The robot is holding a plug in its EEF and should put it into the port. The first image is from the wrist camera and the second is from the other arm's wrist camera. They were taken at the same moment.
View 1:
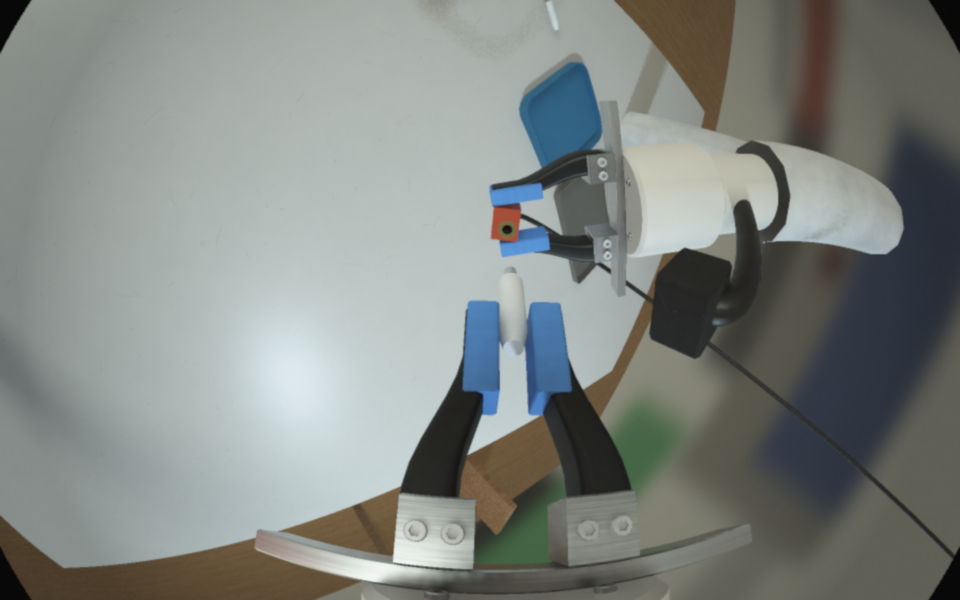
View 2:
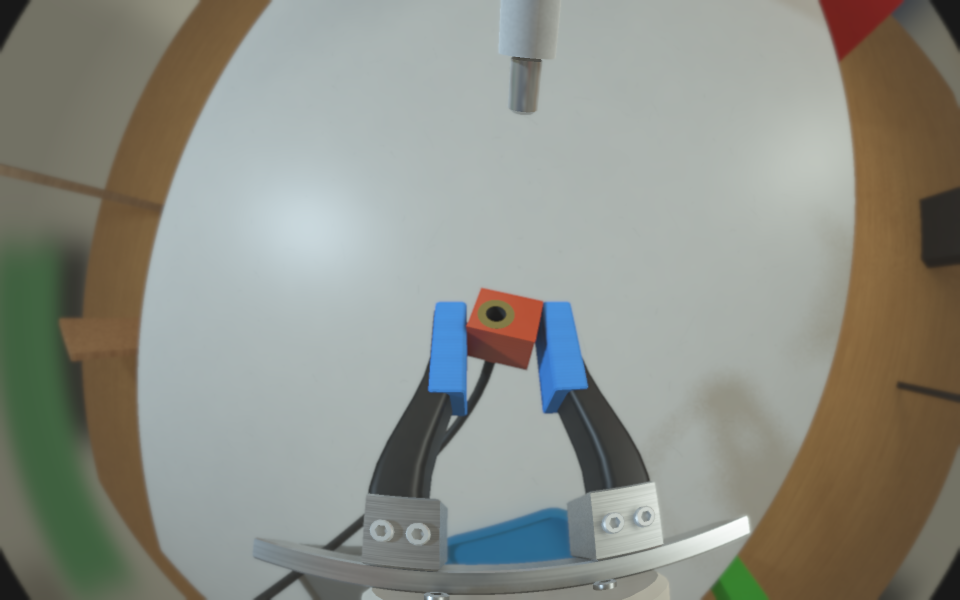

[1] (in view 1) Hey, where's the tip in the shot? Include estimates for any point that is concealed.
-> (510, 271)
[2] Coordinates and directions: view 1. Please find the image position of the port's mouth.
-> (507, 229)
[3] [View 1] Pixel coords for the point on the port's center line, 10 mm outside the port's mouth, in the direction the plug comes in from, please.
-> (507, 235)
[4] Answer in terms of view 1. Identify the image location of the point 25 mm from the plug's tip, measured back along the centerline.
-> (511, 302)
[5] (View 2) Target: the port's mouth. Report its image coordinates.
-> (496, 313)
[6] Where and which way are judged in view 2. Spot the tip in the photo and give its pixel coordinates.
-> (522, 112)
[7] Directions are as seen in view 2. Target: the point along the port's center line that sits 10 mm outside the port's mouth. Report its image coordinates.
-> (498, 290)
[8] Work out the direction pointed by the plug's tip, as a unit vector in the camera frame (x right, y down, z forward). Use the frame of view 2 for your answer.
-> [-0.02, 0.66, 0.75]
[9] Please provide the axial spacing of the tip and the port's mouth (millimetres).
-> 57.9
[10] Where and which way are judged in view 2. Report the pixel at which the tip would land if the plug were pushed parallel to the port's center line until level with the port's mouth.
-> (502, 315)
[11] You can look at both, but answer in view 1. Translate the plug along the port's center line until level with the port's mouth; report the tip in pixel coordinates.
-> (507, 226)
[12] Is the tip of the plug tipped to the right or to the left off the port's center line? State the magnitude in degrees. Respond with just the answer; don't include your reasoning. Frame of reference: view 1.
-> 0°
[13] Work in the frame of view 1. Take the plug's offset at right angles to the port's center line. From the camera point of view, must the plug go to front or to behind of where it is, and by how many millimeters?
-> To behind, 1.8 mm
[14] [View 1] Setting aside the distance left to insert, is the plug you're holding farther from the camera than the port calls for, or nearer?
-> Nearer
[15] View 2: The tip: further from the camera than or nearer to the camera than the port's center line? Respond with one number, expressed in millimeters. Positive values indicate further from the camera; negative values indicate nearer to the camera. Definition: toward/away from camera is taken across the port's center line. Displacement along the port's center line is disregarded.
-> -0.3
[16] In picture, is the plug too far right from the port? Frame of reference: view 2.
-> Yes
